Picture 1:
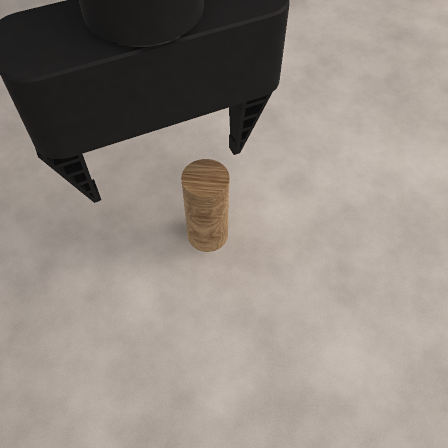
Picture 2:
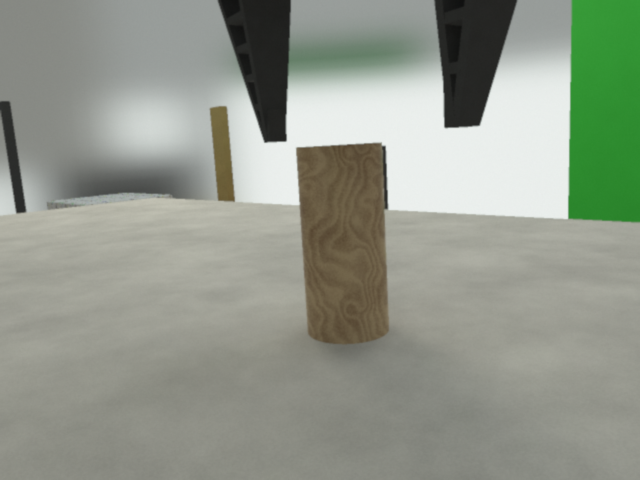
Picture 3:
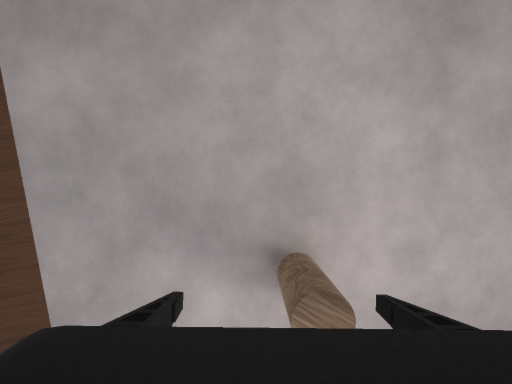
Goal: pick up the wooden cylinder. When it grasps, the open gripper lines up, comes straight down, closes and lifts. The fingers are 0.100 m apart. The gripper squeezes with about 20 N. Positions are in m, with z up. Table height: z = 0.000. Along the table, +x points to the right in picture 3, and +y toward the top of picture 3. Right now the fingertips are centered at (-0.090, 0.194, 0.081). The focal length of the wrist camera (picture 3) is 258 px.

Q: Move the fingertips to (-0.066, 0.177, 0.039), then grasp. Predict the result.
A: It's held firmly, and lifts cleanly.

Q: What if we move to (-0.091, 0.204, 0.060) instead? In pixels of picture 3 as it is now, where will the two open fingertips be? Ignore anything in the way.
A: (191, 269) and (357, 271)

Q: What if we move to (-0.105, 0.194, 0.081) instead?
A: (153, 300) and (346, 303)

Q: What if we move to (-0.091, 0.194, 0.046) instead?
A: (196, 276) and (348, 278)

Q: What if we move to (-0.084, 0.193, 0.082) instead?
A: (194, 302) and (388, 305)

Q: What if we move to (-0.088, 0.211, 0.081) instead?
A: (186, 267) and (378, 270)

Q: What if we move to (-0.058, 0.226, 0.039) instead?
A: (246, 226) and (393, 228)

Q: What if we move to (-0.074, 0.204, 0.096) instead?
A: (209, 294) and (424, 296)
